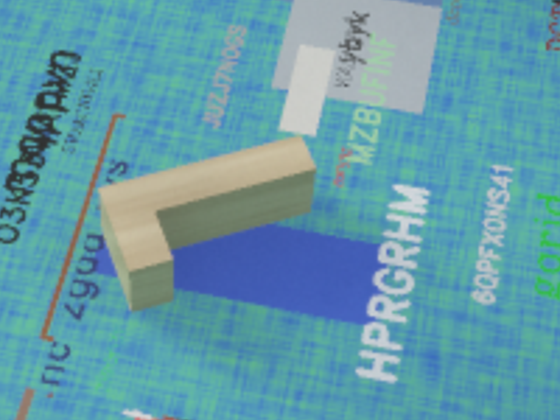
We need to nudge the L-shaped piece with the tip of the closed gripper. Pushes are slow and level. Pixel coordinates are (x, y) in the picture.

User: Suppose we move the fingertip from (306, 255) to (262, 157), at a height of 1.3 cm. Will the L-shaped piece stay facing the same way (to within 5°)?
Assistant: No
